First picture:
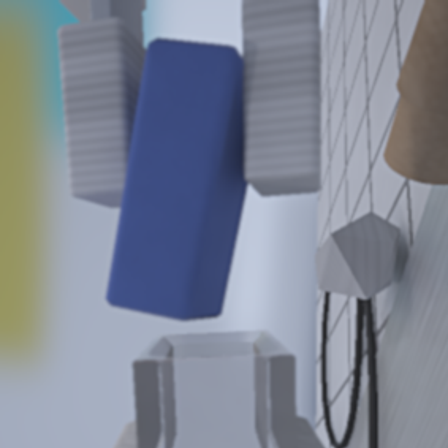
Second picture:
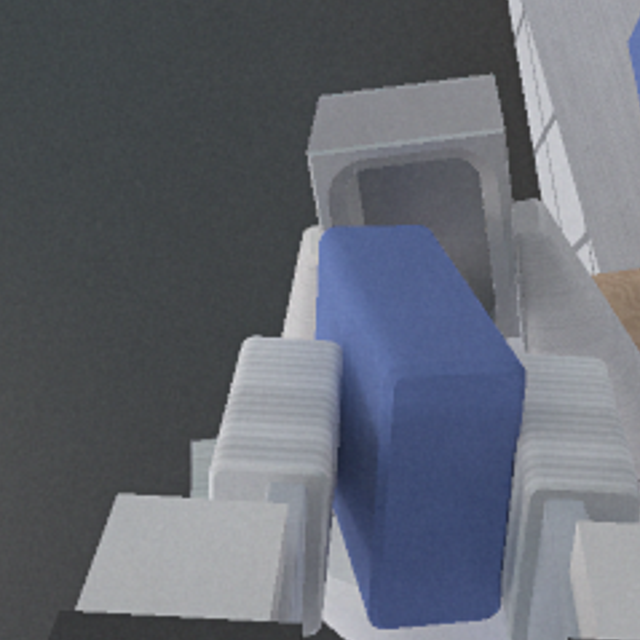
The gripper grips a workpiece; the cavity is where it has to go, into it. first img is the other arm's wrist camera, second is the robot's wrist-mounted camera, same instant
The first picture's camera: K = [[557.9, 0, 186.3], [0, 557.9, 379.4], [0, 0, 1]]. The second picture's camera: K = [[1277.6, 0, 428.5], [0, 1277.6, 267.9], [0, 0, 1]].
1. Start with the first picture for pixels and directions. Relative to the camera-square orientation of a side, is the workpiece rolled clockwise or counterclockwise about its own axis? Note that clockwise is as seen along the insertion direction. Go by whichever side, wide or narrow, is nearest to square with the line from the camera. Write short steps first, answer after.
Across its leading end, its midline runs from (137, 305) to (202, 319)
Square to the camera, that would run from (135, 305) to (203, 319)
So it's rolled about 15° clockwise
Answer: Clockwise
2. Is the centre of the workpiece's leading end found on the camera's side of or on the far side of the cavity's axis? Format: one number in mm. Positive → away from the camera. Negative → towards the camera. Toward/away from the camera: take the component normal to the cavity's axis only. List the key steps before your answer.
The first picture: leading end at (169, 312), cavity at (212, 342)
The second picture: leading end at (369, 336), cavity at (426, 289)
Let g be the gap along the axis, d the offset away from the first picture's camera, and s the offset to the right in the first picture
s ≈ -7.6 mm
In the first picture it looks 5.6 mm out along the axis: 0.99 g + 0.11 d = 5.6
In the second picture it looks 5.7 mm out along the axis: 0.43 g - 0.89 d - 0.14 s = 5.7
Solving: g = 5.9 mm, d = -2.3 mm
Answer: -2.3
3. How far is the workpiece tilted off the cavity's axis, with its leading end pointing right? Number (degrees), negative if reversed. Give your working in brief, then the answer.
Leading end at (169, 312)
30 mm back along its center line: (202, 136)
If it were straight, that would be at (161, 133)
The difference has a component of 41.2 px right
At about 5.95 px/mm, that's 41.2 / 5.95 = 6.9 mm
Its tail end leans asin(6.9 / 30) = 13° that way, so its leading end points left
Answer: -13
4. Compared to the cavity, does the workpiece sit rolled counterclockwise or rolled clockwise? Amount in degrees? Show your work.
Across its leading end, its midline runs from (137, 305) to (202, 319)
Matched to the cavity, that would run from (135, 305) to (203, 319)
So it's rolled about 12° clockwise
Answer: Clockwise, 12°
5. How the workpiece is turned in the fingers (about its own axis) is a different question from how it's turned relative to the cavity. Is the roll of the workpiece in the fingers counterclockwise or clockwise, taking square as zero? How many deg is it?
0°
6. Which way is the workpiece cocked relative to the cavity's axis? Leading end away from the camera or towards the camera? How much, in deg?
0°
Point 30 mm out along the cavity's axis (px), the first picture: (207, 170)
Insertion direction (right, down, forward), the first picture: [0.04, 0.98, 0.18]
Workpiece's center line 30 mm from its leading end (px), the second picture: (426, 457)
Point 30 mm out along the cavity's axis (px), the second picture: (428, 411)
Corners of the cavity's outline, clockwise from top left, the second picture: (339, 177), (478, 160), (506, 392), (378, 406)
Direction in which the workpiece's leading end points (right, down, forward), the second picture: [-0.24, -0.37, 0.90]
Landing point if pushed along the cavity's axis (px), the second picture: (371, 314)
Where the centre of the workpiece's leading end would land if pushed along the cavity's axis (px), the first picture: (171, 345)
